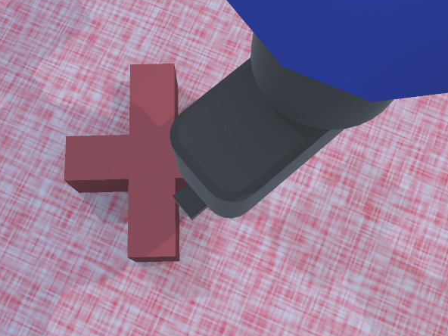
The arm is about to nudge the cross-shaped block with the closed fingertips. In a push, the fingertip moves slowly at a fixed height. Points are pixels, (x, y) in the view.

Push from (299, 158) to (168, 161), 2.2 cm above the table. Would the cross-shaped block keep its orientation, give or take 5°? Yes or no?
Yes
